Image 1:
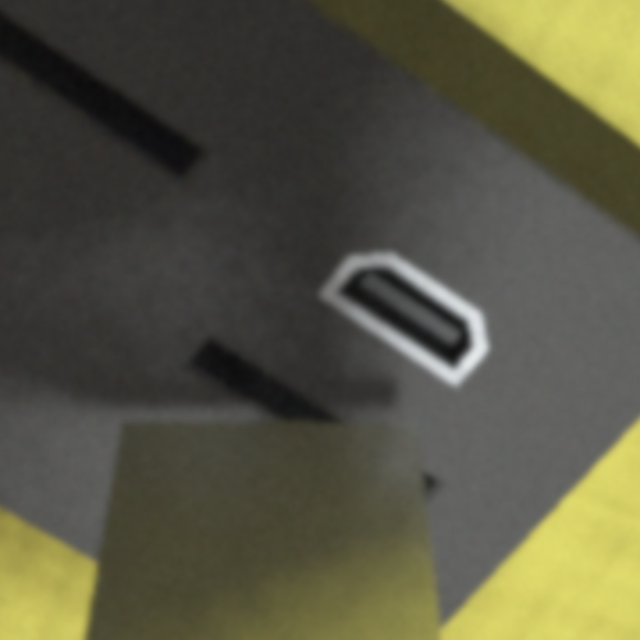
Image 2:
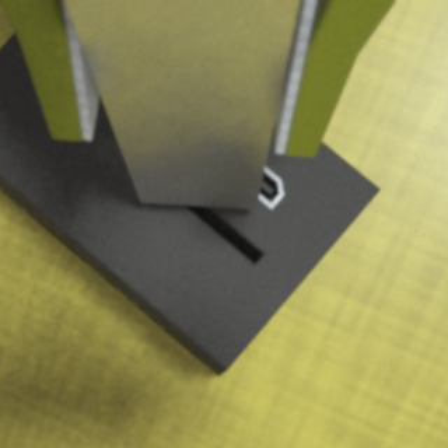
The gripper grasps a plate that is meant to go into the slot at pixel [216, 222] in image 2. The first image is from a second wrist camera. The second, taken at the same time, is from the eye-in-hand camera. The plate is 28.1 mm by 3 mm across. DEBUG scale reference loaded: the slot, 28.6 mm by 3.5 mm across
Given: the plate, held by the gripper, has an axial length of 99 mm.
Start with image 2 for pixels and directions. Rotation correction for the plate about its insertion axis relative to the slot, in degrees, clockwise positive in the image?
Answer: +36
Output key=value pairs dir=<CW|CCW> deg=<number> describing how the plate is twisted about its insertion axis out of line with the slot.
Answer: dir=CCW deg=36
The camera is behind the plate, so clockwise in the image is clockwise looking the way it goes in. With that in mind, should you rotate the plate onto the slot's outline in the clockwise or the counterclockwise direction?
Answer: Rotate it in the clockwise direction.
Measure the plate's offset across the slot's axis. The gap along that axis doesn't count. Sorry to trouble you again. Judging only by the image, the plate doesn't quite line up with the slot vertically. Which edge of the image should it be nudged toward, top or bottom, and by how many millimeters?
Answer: Bottom, 3.7 mm
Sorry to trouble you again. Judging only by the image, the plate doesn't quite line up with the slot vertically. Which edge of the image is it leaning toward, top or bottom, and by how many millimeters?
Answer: Top, 3.7 mm
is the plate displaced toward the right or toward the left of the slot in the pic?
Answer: toward the left
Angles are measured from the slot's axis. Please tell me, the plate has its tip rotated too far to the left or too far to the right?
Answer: Too far to the right.
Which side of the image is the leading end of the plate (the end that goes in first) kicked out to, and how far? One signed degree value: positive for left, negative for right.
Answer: -2°
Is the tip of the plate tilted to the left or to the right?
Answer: The tip is tilted to the right.
